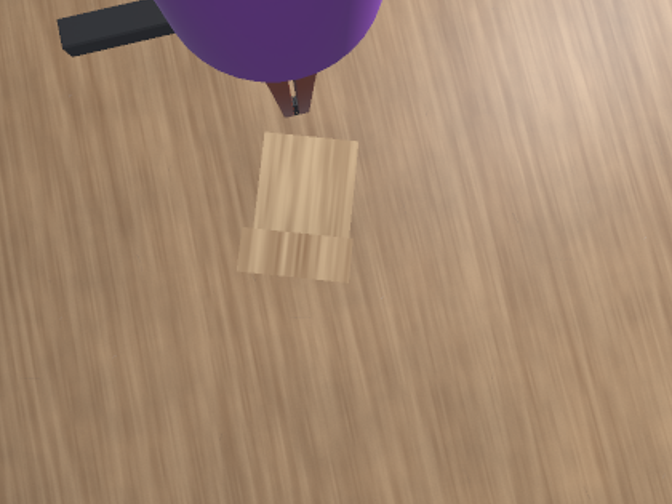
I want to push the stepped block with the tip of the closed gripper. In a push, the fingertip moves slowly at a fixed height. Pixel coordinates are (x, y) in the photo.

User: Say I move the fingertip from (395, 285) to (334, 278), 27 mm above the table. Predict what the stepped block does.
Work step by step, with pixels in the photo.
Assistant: In the photo, it goes mostly left.
The center of mass is at (301, 228).
The push's line passes below the center of mass.
Pushing left, below the center of mass, turns it clockwise.
Answer: It slides, and turns clockwise by about 15° (seen from above).
